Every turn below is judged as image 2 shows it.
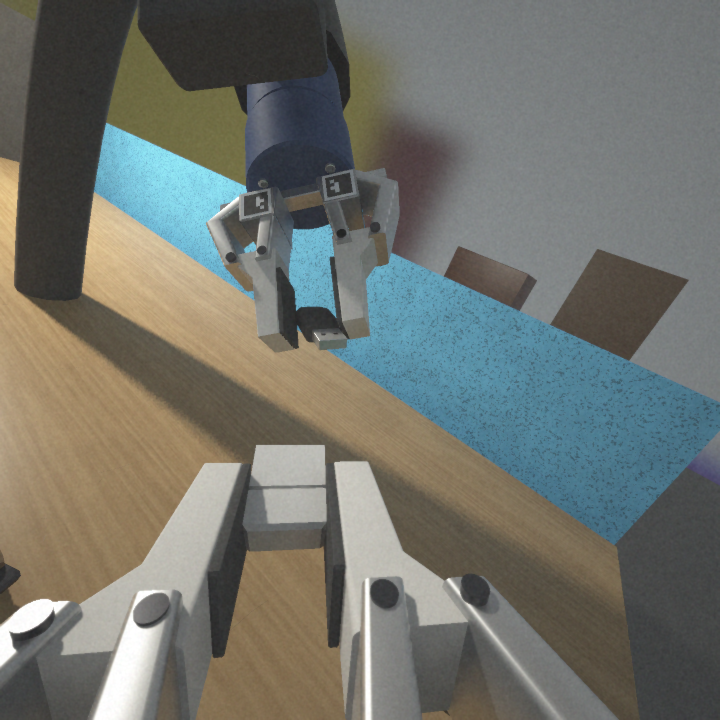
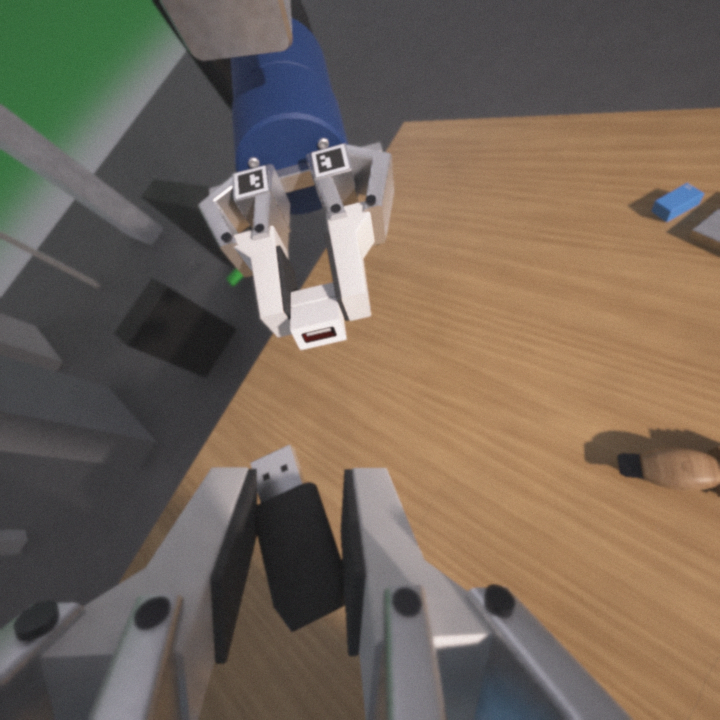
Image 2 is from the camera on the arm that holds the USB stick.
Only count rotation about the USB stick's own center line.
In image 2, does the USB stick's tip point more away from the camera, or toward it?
Away

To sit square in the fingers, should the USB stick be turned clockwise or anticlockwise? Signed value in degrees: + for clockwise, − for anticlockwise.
16.9
